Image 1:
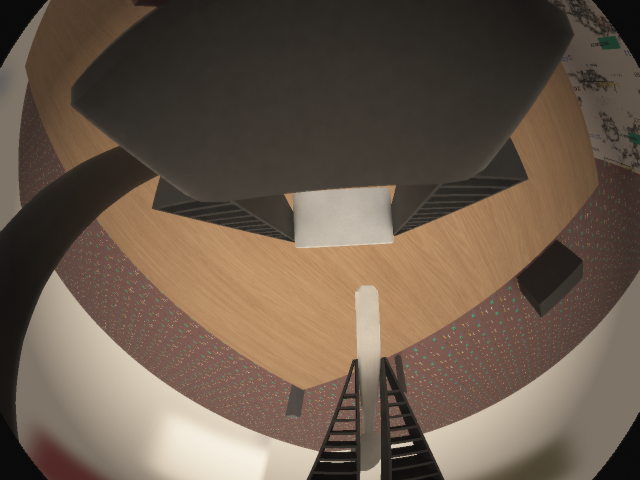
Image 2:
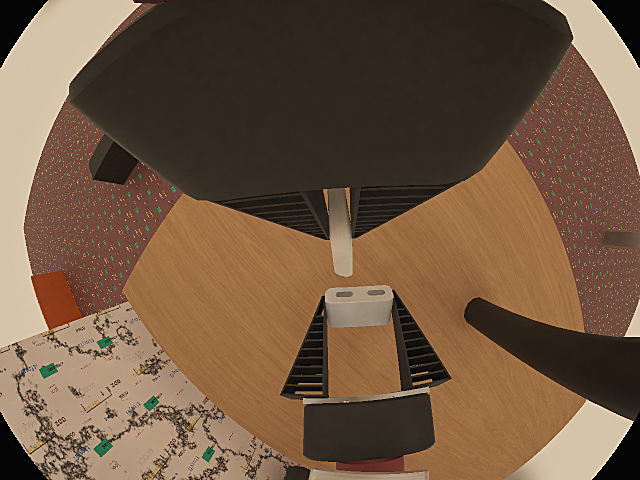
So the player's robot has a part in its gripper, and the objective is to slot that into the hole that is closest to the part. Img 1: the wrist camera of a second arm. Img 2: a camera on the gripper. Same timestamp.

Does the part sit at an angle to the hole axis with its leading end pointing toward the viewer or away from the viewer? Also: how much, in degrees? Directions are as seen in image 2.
18° away

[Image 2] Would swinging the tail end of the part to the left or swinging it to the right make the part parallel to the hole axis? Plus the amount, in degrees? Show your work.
Leading end at [343, 274]
50 mm back along its center line: [340, 234]
If it were straight, that would be at [340, 222]
The difference has a component of 0.8 px to the left
At about 1.34 px/mm, that's 0.8 / 1.34 = 0.6 mm
Its tail end leans asin(0.6 / 50) = 1° that way, so its leading end points to the right
Answer: 1° right

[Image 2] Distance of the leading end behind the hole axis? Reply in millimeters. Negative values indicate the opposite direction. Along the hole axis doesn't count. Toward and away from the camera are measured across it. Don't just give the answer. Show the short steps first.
Image 2: leading end at [343, 274], hole at [344, 294]
Image 1: leading end at [366, 285], hole at [365, 244]
Let g be the gap along the axis, d the offset away from image 2's camera, and s the offset to the right in image 2
s ≈ 0.5 mm
In image 2 it looks 17.7 mm out along the axis: 0.74 g + 0.67 d = 17.7
In image 1 it looks 28.3 mm out along the axis: 1.0 g - 0.04 d = 28.3
Solving: g = 28.1 mm, d = -4.6 mm
Answer: -4.6

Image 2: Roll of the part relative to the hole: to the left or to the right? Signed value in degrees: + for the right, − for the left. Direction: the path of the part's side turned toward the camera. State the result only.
-17

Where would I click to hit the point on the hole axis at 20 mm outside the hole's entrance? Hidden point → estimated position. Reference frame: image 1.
[366, 272]

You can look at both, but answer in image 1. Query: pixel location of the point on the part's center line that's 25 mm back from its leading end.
[368, 322]

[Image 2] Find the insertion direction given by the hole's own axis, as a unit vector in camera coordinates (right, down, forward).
[0.10, 0.88, 0.47]

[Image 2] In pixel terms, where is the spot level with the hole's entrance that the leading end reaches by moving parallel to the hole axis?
[345, 297]

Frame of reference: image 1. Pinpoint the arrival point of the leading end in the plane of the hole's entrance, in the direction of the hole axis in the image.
[364, 244]

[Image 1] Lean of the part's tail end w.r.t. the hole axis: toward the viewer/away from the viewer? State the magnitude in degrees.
18° toward

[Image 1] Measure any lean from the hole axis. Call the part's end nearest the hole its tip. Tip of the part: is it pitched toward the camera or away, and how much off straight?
Away, 18°
